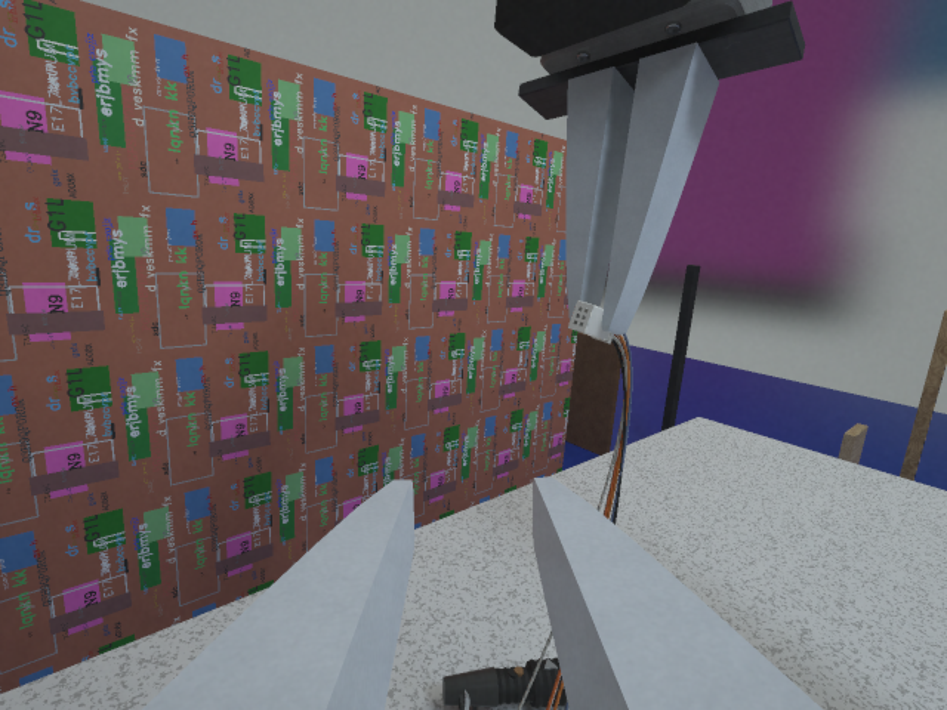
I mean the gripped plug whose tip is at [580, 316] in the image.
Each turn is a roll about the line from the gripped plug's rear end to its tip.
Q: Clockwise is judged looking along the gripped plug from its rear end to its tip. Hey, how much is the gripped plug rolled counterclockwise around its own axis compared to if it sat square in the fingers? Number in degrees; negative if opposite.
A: 12
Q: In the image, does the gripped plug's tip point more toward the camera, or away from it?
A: Toward
